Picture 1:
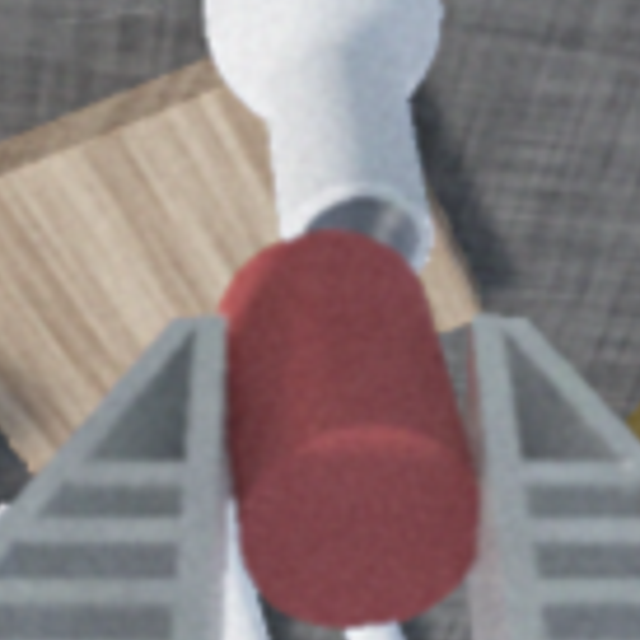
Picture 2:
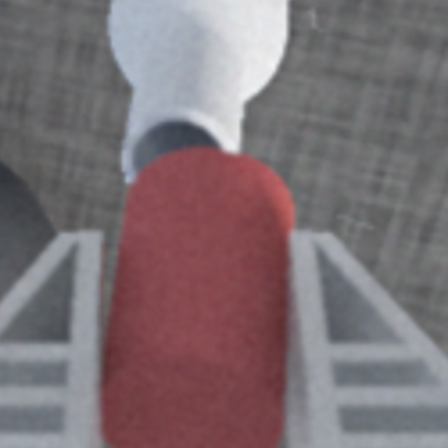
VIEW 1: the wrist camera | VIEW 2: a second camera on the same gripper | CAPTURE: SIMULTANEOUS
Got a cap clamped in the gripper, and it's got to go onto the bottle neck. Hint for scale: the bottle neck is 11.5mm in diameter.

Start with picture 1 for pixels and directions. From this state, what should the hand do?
Tilt the cap's rear end 11 degrees to the far side, pivoting on its leading end. Move the cap 3 mm right. Then guide it straight on.

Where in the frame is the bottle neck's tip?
(358, 244)

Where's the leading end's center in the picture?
(323, 323)

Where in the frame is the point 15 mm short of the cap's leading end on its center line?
(344, 437)

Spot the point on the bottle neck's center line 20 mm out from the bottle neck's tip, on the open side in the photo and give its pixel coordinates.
(386, 429)

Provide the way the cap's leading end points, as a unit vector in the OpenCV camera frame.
[-0.09, -0.56, 0.83]

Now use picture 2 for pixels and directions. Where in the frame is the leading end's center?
(209, 209)

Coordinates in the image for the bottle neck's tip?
(179, 161)

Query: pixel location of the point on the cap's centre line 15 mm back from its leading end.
(198, 325)

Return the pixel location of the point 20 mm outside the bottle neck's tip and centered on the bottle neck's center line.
(164, 275)

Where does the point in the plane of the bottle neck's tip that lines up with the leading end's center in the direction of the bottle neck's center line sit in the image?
(214, 163)

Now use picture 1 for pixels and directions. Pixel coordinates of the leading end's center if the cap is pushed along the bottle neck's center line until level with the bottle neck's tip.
(313, 247)
